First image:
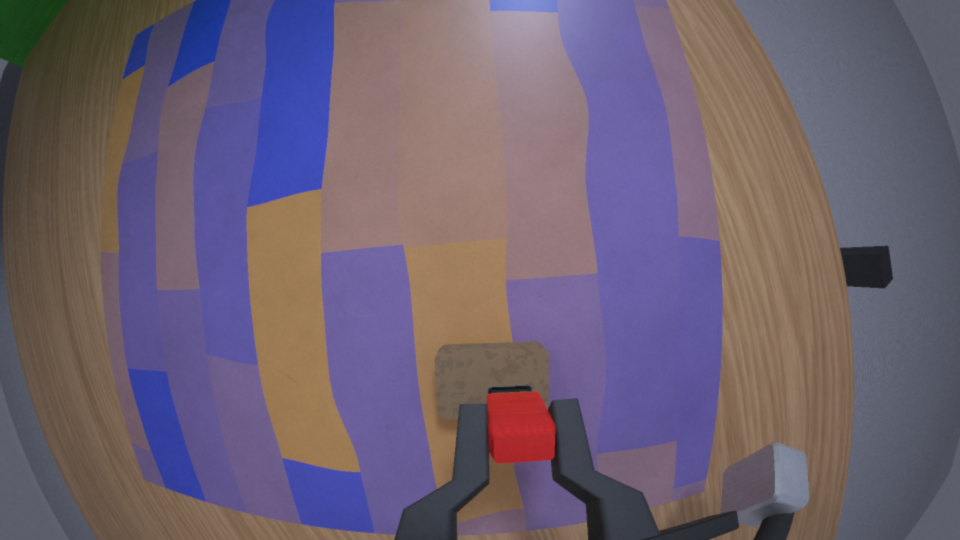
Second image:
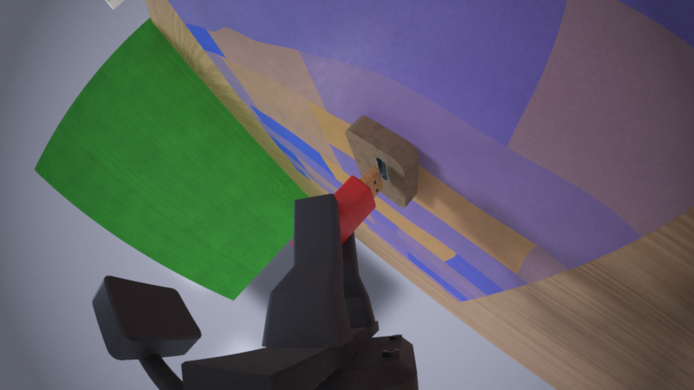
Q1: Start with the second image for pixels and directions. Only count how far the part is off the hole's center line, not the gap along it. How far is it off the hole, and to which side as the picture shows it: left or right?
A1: 0.7 mm to the right
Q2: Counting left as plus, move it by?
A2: 0.7 mm
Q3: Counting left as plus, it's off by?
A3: -0.7 mm
